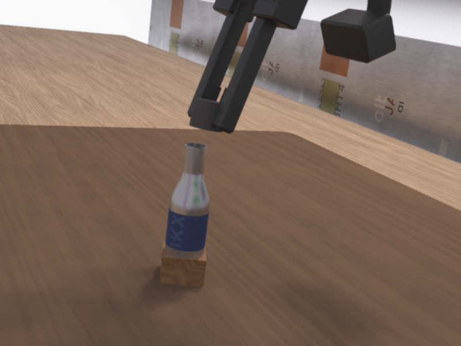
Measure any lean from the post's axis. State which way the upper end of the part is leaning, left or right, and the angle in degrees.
Right, 5 degrees

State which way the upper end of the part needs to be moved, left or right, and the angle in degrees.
Left, 5 degrees

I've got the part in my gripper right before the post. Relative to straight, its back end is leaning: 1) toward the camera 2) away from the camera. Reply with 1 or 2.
2

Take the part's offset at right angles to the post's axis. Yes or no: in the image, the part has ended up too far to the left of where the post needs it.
No

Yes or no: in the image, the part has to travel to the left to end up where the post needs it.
Yes
